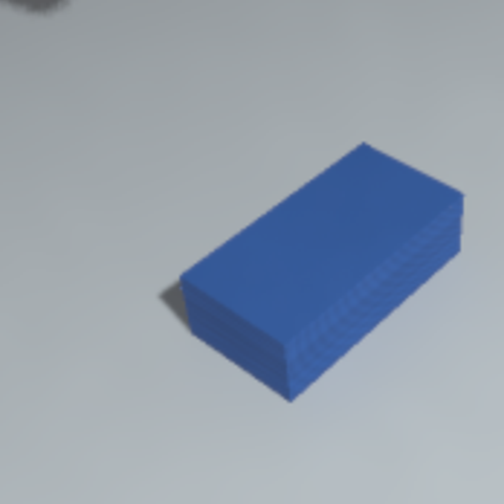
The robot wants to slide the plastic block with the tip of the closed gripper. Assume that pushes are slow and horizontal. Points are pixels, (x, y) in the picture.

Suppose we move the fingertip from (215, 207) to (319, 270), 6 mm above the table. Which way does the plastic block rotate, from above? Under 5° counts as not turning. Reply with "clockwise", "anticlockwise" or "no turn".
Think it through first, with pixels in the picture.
In the picture, it goes mostly right.
The center of mass is at (329, 262). Projected to the push's height, it's at (330, 276).
The push's line passes through the center of mass.
Pushing right, through the center of mass, slides it with almost no turn.
Answer: no turn
